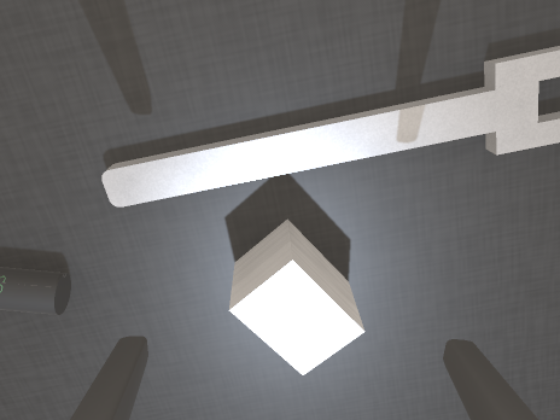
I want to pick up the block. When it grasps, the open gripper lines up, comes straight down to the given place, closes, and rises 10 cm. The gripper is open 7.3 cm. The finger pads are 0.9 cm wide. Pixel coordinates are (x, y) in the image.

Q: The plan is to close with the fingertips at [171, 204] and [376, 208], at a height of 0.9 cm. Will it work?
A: No
